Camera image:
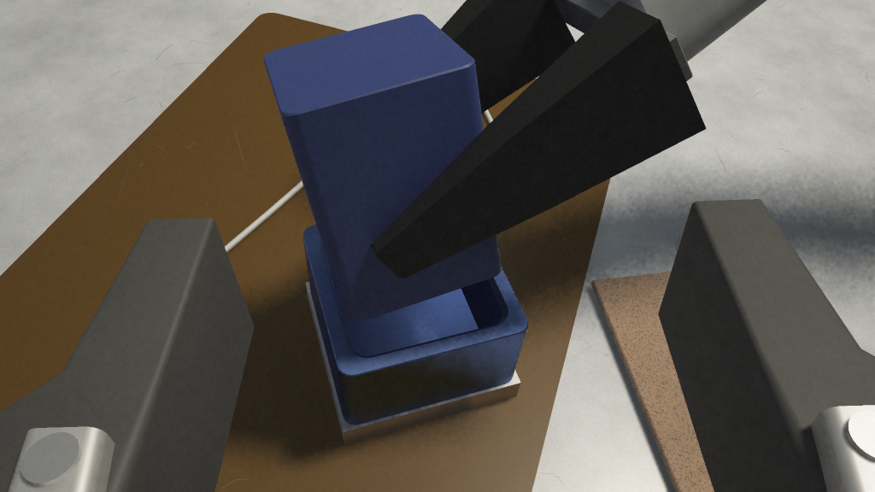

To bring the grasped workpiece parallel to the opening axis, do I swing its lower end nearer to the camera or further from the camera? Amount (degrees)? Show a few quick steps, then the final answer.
Lower end at (406, 255)
50 mm back along its center line: (380, 141)
If it were straight, that would be at (410, 160)
The difference has a component of 22.5 px further from the camera
At about 1.99 px/mm, that's 22.5 / 1.99 = 11.3 mm
Its back end leans asin(11.3 / 50) = 13° that way, so its lower end points nearer to the camera
=> Further, 13 degrees
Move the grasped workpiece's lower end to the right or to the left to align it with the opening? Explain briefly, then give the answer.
Lower end at (406, 255), opening at (411, 275)
Gap along the axis ≈ 13.9 mm
Pushed straight in, it lands at (405, 276)
Its miss has a component of 5.1 px to the left
Scale that way ≈ 2.47 px/mm
Offset = 5.1 / 2.47 = 2.1 mm
=> Right
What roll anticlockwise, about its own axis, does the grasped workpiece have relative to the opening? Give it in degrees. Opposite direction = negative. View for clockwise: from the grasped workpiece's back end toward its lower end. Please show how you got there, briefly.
Across its lower end, its midline runs from (333, 278) to (477, 232)
Matched to the opening, that would run from (333, 278) to (477, 232)
So it's rolled about 0°
=> 0
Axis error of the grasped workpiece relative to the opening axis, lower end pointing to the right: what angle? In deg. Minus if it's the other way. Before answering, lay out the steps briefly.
Lower end at (406, 255)
50 mm back along its center line: (380, 141)
If it were straight, that would be at (410, 160)
The difference has a component of 32.0 px to the left
At about 2.96 px/mm, that's 32.0 / 2.96 = 10.8 mm
Its back end leans asin(10.8 / 50) = 12° that way, so its lower end points to the right
=> +12
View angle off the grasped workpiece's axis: 54 degrees
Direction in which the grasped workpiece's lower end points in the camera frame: [0.16, 0.79, 0.59]
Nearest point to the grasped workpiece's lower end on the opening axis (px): (412, 254)
